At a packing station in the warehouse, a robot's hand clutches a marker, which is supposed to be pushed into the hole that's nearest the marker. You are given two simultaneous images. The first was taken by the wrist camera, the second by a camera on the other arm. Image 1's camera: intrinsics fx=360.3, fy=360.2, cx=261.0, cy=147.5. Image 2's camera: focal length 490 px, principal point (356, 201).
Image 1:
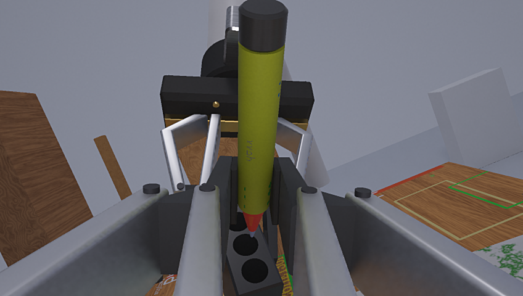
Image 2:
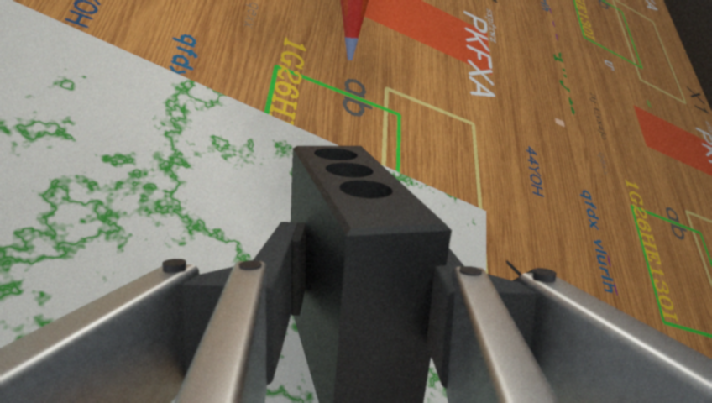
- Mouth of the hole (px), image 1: (254, 270)
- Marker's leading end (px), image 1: (251, 236)
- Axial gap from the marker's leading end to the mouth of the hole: 28.7 mm
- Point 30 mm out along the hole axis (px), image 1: (257, 236)
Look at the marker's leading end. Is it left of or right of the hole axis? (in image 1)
Left
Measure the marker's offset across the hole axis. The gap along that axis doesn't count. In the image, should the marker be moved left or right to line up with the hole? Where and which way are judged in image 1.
Right
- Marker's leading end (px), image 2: (349, 59)
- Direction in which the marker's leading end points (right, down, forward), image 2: [-0.08, 0.93, 0.36]
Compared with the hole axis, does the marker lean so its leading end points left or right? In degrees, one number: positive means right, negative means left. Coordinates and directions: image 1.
0
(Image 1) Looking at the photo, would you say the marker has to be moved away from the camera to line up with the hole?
No
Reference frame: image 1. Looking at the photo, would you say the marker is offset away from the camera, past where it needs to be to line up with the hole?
Yes
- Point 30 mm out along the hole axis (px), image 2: (342, 54)
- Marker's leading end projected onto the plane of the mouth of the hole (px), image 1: (250, 268)
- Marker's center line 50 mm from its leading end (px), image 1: (255, 156)
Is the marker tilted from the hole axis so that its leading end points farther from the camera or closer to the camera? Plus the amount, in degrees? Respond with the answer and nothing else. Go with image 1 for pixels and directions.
0 degrees
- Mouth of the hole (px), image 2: (335, 154)
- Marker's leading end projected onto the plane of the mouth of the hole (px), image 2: (343, 155)
